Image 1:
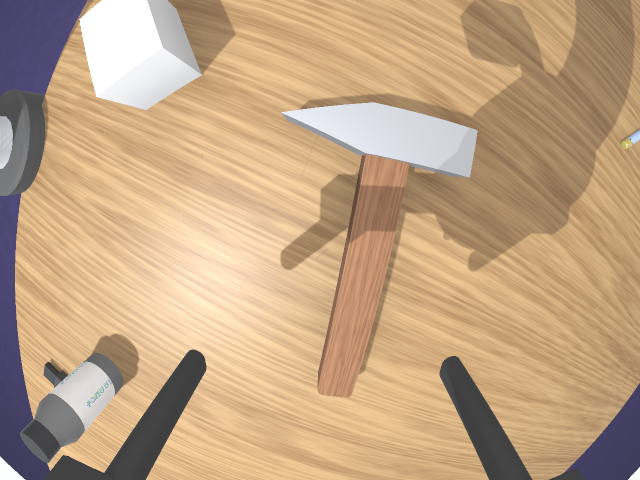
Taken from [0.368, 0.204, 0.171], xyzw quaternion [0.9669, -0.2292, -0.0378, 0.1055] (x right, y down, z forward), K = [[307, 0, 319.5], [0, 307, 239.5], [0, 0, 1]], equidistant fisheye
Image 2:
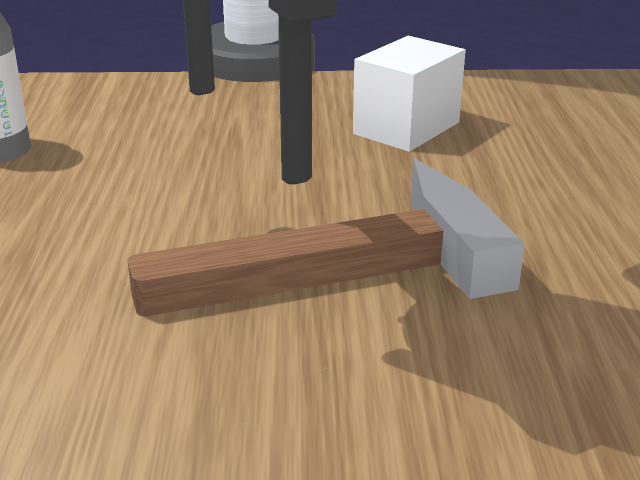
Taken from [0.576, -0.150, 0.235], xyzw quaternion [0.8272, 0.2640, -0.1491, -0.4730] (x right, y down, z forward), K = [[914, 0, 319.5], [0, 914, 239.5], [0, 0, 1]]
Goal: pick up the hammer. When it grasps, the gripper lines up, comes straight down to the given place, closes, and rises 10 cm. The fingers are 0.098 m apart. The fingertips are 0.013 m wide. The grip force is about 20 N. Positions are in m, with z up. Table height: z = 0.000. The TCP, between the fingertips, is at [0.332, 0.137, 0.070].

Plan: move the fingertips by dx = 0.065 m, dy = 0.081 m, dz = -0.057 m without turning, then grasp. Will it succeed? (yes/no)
no

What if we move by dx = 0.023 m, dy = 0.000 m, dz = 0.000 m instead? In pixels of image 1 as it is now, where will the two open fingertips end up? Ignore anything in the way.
[250, 344] and [486, 342]

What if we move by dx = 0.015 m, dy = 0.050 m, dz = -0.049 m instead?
[212, 221] and [403, 224]

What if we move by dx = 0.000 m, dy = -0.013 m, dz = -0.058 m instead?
[252, 323] and [414, 326]

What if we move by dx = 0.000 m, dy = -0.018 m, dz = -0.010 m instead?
[235, 377] and [442, 379]

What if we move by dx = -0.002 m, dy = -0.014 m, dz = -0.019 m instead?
[232, 363] and [431, 366]

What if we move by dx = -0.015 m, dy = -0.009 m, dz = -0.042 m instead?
[220, 339] and [395, 345]

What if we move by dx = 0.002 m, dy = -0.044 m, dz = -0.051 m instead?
[279, 366] and [436, 365]

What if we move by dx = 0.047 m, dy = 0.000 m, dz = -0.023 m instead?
[307, 298] and [506, 296]
